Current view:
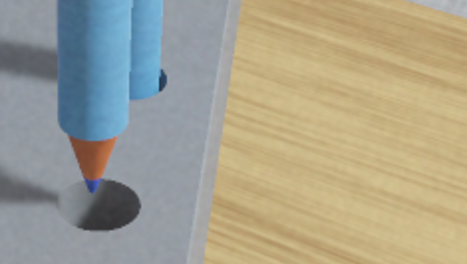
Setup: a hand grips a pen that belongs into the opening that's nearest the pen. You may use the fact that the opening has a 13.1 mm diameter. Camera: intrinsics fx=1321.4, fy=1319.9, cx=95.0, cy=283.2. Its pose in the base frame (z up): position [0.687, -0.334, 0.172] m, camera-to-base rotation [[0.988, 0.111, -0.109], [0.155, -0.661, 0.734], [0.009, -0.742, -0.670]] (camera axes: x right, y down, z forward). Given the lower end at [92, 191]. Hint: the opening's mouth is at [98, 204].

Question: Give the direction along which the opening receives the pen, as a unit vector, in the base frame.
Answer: [0.00, 0.00, -1.00]
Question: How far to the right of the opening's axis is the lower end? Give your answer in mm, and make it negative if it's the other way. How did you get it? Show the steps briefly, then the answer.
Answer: Lower end at [92, 191], opening at [98, 204]
Gap along the axis ≈ 2.9 mm
Pushed straight in, it lands at [92, 205]
Its miss has a component of 6.5 px left
Scale that way ≈ 6.43 px/mm
Offset = 6.5 / 6.43 = 1.0 mm
Answer: -1.0
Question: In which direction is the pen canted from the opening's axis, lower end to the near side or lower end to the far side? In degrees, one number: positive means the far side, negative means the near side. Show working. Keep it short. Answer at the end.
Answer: If it were straight, the pen would be seen about 52° from end-on
It's seen about 52° from end-on
Its top leans 52 - 52 = 0°
Answer: 0
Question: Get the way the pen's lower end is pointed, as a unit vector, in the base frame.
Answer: [0.00, 0.00, -1.00]
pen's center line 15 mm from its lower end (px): [93, 110]
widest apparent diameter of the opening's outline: 84 px
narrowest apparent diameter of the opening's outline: 52 px
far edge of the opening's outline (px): [98, 178]
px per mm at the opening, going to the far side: 4.0
